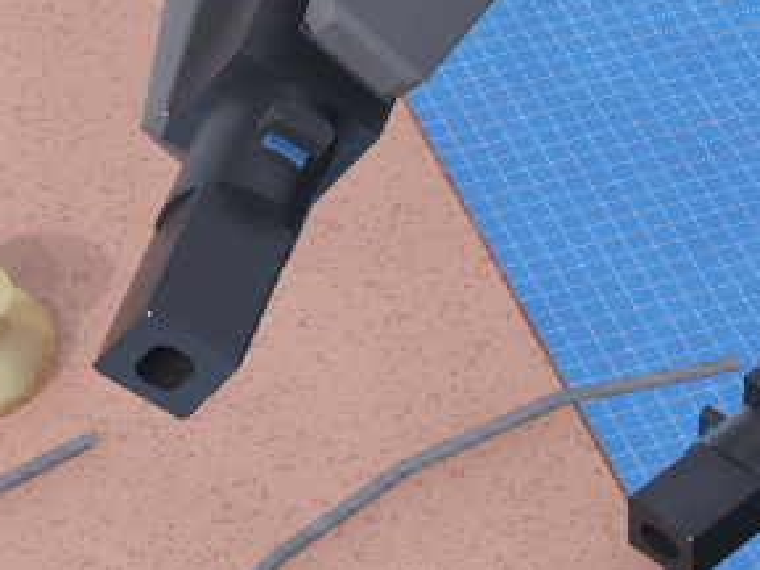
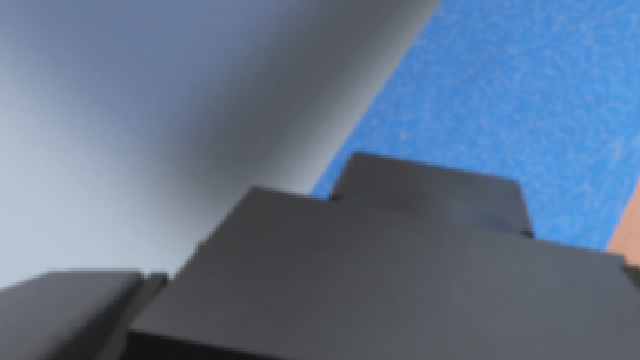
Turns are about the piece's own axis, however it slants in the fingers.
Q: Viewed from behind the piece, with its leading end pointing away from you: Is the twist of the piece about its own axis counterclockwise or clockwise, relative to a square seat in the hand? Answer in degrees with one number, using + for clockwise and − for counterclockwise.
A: +11

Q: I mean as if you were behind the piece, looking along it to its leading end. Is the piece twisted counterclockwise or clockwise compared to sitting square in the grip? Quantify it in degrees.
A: Clockwise, 11 degrees
